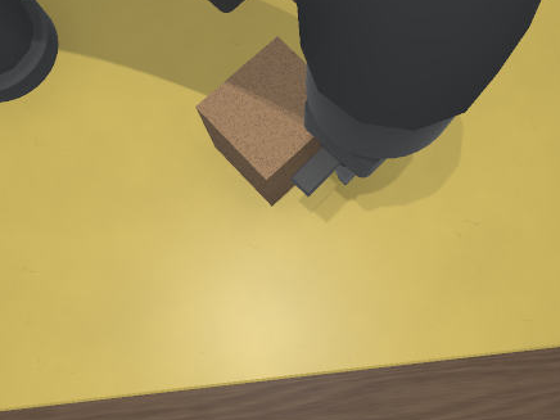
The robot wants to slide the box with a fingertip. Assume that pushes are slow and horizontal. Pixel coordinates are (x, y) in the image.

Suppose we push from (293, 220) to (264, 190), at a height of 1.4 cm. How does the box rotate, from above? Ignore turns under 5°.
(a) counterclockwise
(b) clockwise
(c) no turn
b
